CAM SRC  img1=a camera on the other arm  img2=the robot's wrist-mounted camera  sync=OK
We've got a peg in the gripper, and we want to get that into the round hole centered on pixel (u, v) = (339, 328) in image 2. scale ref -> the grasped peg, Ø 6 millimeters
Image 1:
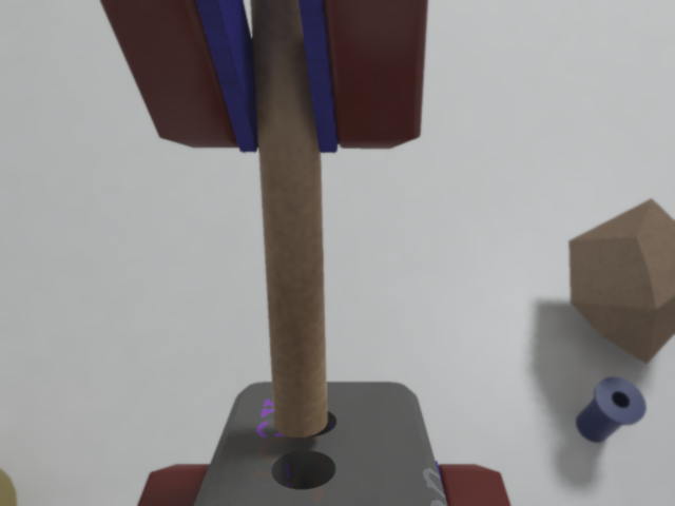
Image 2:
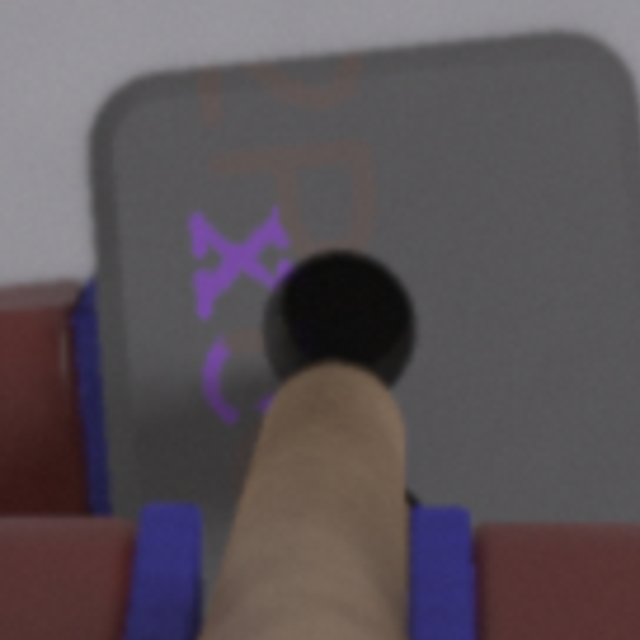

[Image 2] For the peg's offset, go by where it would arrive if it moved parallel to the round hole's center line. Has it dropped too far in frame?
Yes

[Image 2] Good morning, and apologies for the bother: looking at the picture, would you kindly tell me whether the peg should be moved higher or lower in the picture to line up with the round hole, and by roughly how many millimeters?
Higher, by 4.3 mm

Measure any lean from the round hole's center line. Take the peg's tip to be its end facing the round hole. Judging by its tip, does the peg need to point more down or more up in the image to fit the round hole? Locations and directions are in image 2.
down
